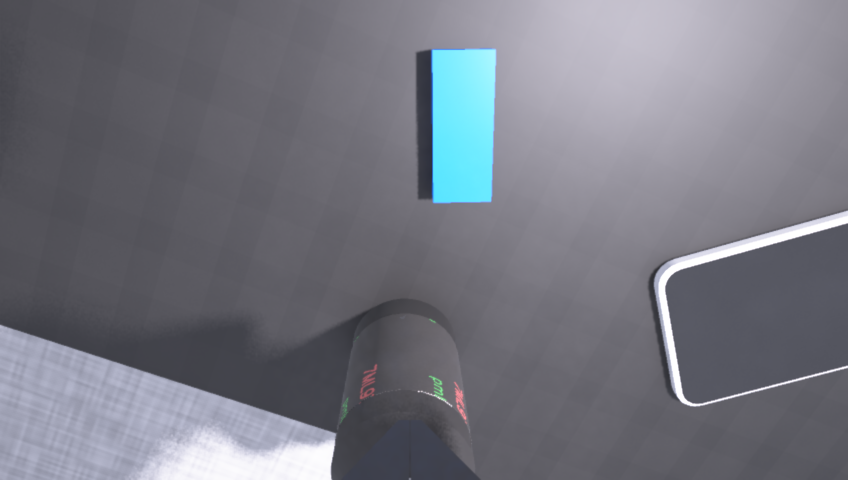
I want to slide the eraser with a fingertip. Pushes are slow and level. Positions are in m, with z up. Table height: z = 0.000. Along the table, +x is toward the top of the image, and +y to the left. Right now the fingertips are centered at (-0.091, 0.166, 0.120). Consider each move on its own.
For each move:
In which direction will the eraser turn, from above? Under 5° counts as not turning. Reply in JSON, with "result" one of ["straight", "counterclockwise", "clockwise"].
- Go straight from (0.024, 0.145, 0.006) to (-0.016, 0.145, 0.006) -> {"result": "straight"}
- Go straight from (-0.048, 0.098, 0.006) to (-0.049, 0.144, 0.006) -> {"result": "clockwise"}
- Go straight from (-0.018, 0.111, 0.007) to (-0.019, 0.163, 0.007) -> {"result": "counterclockwise"}
